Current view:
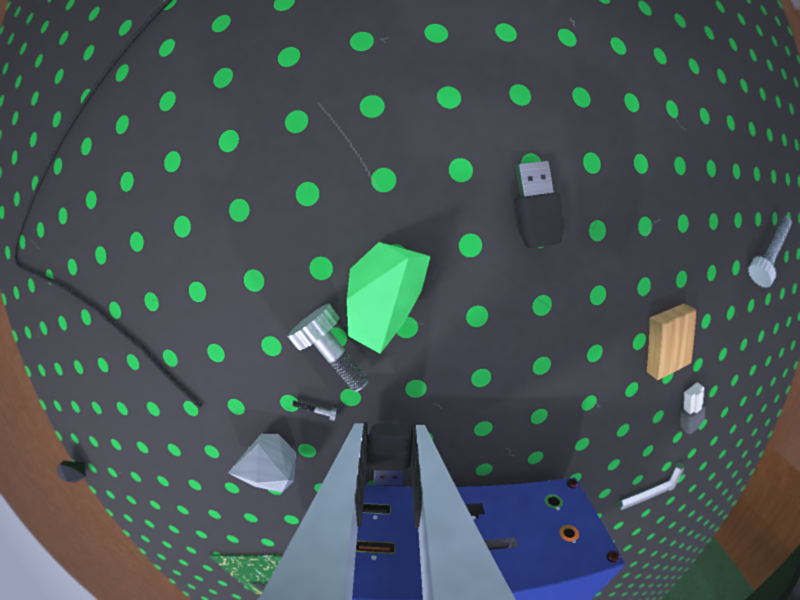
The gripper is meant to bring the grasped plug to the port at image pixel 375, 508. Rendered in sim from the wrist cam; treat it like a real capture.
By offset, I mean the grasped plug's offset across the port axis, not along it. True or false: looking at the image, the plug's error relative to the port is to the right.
True
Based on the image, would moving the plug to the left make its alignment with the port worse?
No
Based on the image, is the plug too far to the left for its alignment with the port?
No
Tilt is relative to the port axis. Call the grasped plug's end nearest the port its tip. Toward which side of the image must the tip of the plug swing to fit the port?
Left
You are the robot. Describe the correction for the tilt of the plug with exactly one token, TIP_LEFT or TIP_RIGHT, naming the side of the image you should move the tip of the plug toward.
TIP_LEFT
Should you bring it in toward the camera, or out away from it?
In toward the camera
